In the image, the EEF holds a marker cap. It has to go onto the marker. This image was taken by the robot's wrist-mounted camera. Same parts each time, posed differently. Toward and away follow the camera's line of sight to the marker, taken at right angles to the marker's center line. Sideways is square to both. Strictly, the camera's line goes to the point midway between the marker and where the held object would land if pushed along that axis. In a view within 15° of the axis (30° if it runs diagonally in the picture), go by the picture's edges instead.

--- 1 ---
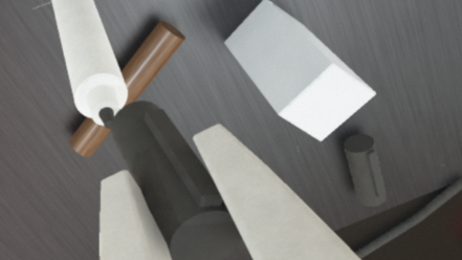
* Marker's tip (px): (109, 124)
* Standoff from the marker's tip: 7 mm

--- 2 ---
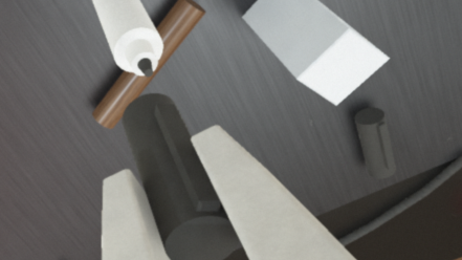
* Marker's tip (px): (148, 73)
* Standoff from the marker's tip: 26 mm

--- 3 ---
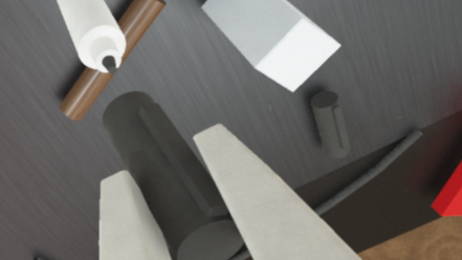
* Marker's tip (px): (112, 70)
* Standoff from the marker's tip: 29 mm

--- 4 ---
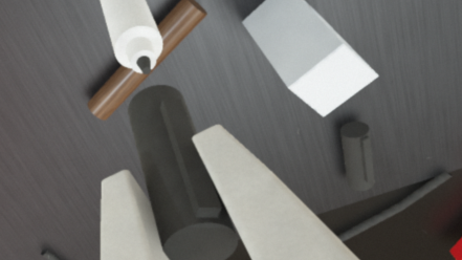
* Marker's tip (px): (146, 70)
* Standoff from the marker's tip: 31 mm

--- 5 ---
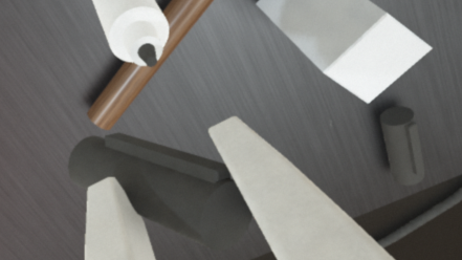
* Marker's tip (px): (151, 61)
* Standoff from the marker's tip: 4 mm

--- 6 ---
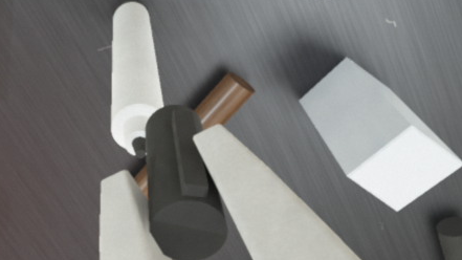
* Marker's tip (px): (140, 153)
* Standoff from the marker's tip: 0 mm
